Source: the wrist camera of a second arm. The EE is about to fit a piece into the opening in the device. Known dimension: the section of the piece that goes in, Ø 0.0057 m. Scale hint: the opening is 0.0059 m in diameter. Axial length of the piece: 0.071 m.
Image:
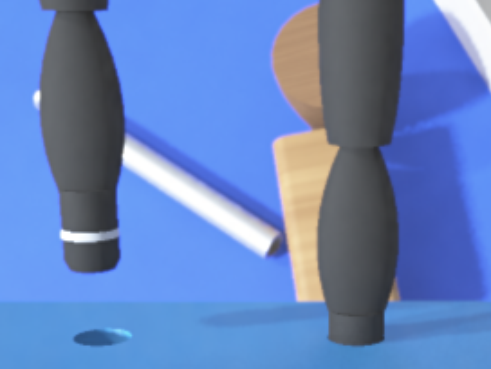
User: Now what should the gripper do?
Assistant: Move the piece 1.5 mm toward the viewer. Then push it straight in.
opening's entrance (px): [102, 337]
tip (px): [93, 268]
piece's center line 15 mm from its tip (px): [82, 117]
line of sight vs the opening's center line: 73 degrees
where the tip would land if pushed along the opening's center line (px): [97, 333]
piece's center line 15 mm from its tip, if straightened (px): [82, 117]
